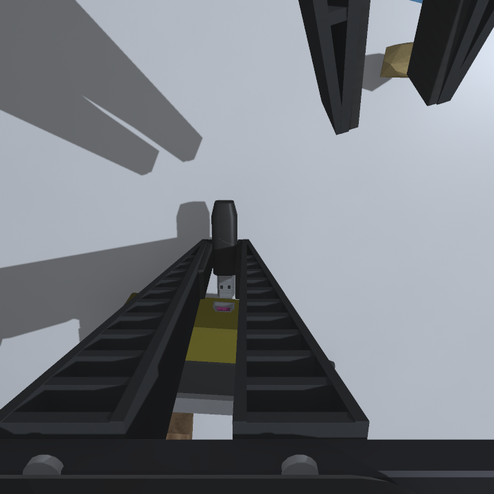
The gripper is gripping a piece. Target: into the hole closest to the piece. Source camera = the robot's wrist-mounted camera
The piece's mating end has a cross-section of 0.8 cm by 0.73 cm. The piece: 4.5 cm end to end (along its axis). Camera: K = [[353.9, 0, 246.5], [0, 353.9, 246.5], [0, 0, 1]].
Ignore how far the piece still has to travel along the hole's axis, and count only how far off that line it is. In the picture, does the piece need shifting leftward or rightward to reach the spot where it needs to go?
It needs shifting leftward.

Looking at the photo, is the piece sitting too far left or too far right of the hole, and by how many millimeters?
Too far right, 1 mm

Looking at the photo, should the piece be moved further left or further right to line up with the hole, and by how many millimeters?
Further left, 1 mm

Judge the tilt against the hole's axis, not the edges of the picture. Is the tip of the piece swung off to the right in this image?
Yes.

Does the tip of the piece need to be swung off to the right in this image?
No.
